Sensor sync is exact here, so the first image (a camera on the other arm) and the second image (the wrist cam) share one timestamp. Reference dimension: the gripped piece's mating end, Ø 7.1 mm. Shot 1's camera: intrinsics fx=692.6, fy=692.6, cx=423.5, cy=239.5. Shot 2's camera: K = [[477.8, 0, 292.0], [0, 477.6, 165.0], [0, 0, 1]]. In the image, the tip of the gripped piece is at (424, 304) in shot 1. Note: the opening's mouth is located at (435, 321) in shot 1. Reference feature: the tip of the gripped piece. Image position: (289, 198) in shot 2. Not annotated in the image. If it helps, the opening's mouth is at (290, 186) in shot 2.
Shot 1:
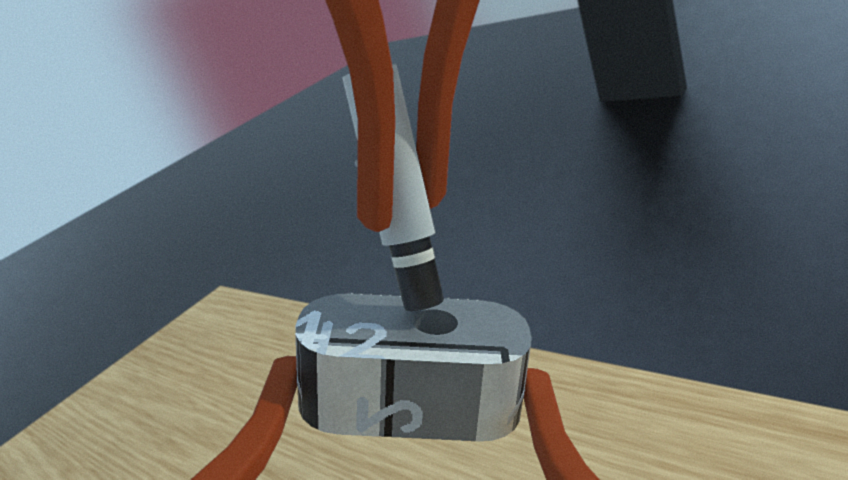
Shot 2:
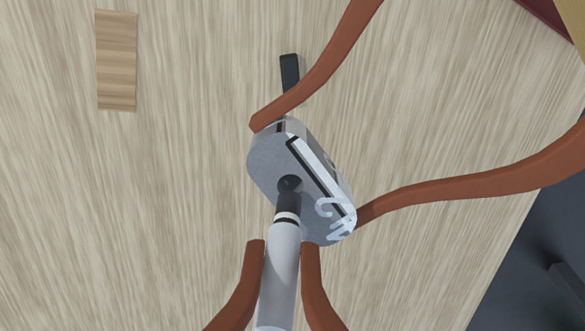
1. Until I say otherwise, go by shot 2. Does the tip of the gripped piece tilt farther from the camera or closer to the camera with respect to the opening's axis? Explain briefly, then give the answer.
If it were straight, the gripped piece would be seen about 27° from end-on
It's seen about 51° from end-on
Its back end leans 51 - 27 = 24° farther from the camera, so its tip points closer to the camera
Answer: closer
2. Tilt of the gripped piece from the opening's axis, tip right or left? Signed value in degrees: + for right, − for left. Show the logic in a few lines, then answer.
Tip at (289, 198)
30 mm back along its center line: (277, 294)
If it were straight, that would be at (288, 258)
The difference has a component of 10.3 px left
At about 4.27 px/mm, that's 10.3 / 4.27 = 2.4 mm
Its back end leans asin(2.4 / 30) = 5° that way, so its tip points right
Answer: 5
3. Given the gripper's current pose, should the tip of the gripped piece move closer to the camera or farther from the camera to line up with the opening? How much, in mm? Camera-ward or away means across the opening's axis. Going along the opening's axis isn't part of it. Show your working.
Shot 2: tip at (289, 198), opening at (290, 186)
Shot 1: tip at (424, 304), opening at (435, 321)
Let g be the gap along the axis, d the offset away from shot 2's camera, and s the offset to the right in shot 2
s ≈ -0.1 mm
In shot 2 it looks 3.3 mm out along the axis: 0.43 g + 0.9 d = 3.3
In shot 1 it looks 2.7 mm out along the axis: 0.83 g + 0.32 d - 0.45 s = 2.7
Solving: g = 2.2 mm, d = 2.6 mm
Answer: 2.6 mm closer
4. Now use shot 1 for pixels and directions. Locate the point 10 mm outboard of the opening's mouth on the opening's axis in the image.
(438, 270)
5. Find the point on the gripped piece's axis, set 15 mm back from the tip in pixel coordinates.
(404, 220)
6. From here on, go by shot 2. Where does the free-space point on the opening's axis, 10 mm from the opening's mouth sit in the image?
(290, 202)
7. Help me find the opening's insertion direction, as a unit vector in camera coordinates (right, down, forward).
[0.01, -0.39, 0.92]
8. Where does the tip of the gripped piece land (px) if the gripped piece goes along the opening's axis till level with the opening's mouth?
(290, 194)
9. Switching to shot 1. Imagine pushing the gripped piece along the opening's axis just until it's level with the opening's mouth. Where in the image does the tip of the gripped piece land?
(423, 315)
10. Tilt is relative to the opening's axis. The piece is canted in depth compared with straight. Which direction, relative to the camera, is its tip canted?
Toward the camera
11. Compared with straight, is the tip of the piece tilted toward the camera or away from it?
The tip is tilted 19° toward the camera.
